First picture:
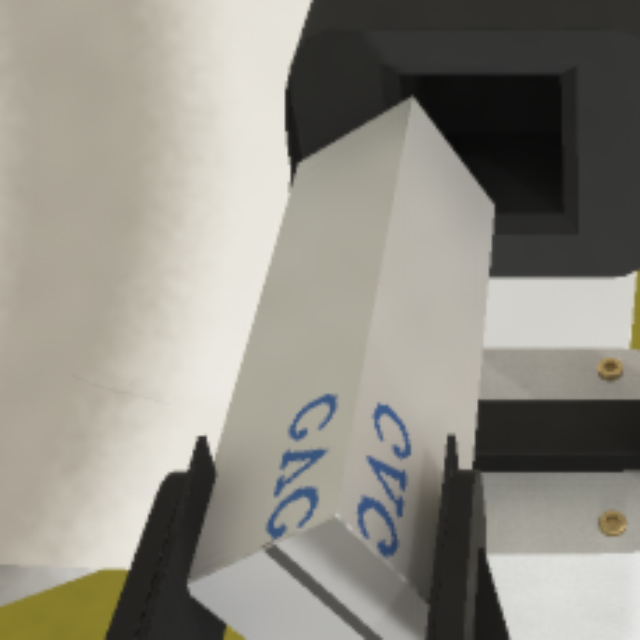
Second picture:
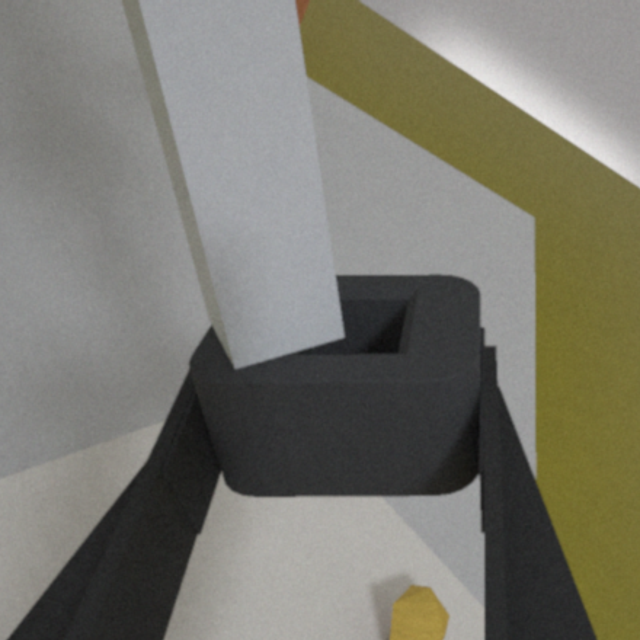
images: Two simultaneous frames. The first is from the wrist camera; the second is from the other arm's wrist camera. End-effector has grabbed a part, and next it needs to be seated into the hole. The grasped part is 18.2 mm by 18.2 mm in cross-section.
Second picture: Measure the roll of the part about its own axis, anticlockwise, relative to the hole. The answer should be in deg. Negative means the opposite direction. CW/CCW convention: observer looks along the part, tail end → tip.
30.7
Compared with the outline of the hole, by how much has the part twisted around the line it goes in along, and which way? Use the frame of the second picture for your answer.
Anticlockwise, 30.7°.
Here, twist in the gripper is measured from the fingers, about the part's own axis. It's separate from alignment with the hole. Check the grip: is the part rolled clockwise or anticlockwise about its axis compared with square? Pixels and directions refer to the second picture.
anticlockwise
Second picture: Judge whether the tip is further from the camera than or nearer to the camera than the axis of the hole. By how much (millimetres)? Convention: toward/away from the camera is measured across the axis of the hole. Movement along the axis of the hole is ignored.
nearer, 0.7 mm
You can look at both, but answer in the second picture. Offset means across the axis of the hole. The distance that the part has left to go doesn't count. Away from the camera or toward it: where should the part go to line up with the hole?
Away from it
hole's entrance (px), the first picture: [484, 154]
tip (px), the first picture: [398, 183]
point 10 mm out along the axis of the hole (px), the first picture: [479, 197]
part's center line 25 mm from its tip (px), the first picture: [377, 298]
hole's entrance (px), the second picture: [346, 317]
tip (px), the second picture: [275, 329]
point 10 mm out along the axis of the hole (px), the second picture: [338, 266]
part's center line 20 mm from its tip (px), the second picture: [252, 219]
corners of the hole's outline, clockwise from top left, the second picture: [302, 290], [408, 290], [396, 347], [275, 348]
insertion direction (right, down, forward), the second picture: [0.00, 0.82, 0.57]
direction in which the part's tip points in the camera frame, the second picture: [0.00, 0.82, 0.57]
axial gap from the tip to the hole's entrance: 0.1 mm
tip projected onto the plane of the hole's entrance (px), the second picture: [275, 329]
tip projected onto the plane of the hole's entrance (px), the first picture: [398, 183]
